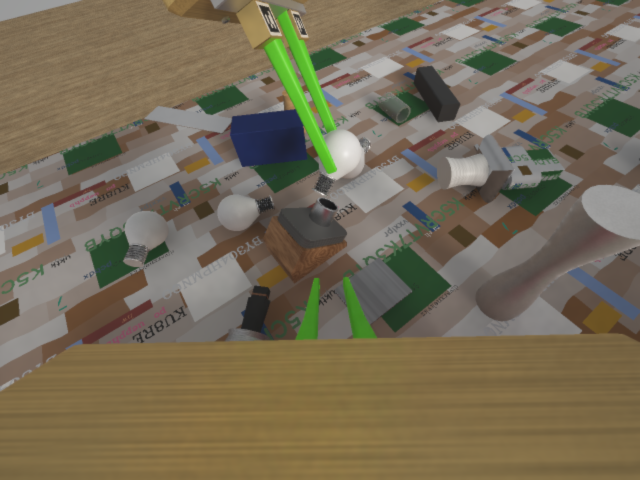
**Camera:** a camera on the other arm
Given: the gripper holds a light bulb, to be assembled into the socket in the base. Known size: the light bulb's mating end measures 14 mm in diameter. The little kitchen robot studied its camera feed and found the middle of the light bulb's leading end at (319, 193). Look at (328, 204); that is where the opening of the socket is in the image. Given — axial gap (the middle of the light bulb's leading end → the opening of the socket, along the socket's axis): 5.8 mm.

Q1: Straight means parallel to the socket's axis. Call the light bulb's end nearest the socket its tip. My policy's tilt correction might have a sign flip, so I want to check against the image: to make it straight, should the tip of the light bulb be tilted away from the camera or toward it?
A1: The tip should be tilted away from the camera.
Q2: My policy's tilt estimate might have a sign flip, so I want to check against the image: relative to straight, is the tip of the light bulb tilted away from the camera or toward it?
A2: The tip is tilted toward the camera.
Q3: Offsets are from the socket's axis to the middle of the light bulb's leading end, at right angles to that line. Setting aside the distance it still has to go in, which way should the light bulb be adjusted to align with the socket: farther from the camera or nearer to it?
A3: Farther
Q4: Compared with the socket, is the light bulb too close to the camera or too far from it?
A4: Too close
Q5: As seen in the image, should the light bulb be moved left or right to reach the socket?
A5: Right
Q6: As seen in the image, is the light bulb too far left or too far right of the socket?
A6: Too far left
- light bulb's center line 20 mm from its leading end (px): (331, 168)
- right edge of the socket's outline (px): (336, 208)
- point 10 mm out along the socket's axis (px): (334, 192)
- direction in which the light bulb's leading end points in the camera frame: [-0.44, 0.88, 0.17]
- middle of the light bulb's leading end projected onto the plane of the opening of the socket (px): (316, 199)
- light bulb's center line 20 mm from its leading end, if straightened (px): (331, 169)
